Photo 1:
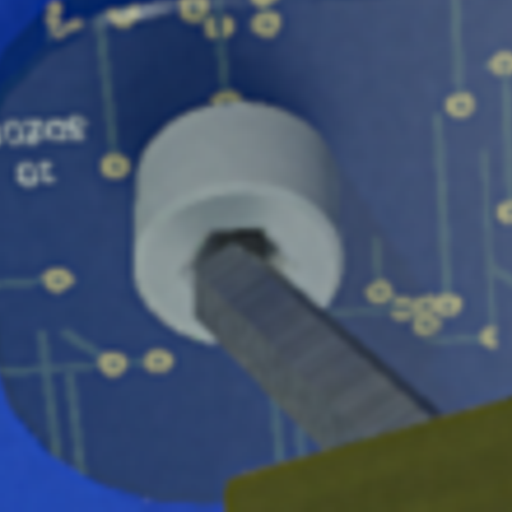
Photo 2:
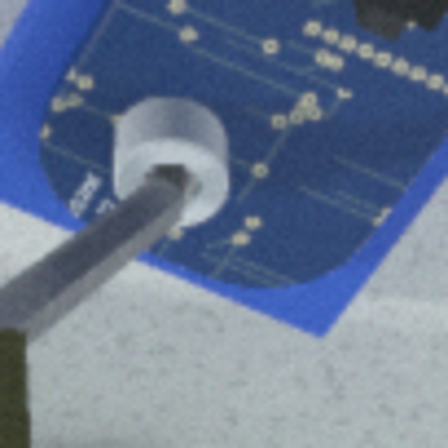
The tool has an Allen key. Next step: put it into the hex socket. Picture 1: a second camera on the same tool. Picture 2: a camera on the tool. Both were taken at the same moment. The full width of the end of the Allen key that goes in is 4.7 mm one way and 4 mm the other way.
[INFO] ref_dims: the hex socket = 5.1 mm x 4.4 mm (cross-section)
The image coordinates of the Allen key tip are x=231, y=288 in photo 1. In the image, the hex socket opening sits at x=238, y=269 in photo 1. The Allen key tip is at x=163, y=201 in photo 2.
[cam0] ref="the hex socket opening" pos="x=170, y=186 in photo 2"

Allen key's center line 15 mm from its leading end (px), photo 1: x=301, y=355
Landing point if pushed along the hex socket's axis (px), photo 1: x=230, y=261
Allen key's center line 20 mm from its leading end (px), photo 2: x=90, y=257
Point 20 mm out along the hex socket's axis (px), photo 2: x=172, y=346
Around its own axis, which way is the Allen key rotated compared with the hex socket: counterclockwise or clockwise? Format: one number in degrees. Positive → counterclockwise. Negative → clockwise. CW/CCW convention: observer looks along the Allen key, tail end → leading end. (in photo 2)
+23
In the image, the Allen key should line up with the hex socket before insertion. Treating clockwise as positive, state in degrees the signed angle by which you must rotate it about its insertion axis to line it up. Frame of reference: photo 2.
+23°
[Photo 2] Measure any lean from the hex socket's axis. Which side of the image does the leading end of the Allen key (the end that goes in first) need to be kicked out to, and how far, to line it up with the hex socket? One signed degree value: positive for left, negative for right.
17°
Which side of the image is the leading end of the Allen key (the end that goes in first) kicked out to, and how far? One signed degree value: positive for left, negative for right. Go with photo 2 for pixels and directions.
-17°
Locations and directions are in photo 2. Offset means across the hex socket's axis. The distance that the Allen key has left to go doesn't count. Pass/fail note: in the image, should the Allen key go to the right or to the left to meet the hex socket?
To the right
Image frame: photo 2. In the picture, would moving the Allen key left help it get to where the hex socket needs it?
No
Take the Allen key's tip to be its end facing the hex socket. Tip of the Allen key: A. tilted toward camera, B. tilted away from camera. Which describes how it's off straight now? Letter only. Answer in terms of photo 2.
B
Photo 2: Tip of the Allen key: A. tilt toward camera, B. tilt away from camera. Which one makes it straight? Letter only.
A
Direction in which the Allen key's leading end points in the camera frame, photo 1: [-0.26, 0.06, 0.96]
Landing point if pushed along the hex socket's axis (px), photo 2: x=163, y=186
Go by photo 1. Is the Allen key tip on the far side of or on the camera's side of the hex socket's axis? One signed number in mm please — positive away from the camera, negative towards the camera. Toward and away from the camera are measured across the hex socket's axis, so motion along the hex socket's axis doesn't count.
-0.6
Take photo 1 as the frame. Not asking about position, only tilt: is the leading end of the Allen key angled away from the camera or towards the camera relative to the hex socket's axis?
Away
